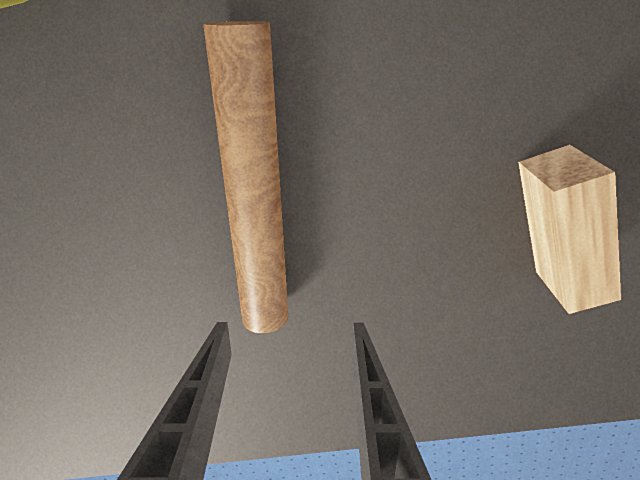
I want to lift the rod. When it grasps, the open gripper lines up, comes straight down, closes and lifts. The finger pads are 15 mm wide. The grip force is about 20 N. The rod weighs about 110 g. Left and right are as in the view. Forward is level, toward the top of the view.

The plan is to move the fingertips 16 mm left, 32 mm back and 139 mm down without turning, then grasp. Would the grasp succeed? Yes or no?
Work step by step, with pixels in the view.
Open fingertips: [249, 231] and [314, 231]
Their height above the table: 13 mm
Way in: a finger hits the rod at [243, 236].
Answer: No

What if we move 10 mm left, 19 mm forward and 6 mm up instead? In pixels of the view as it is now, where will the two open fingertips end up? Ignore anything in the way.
[188, 306] and [323, 307]

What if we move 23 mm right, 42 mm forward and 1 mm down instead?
[290, 234] and [432, 235]
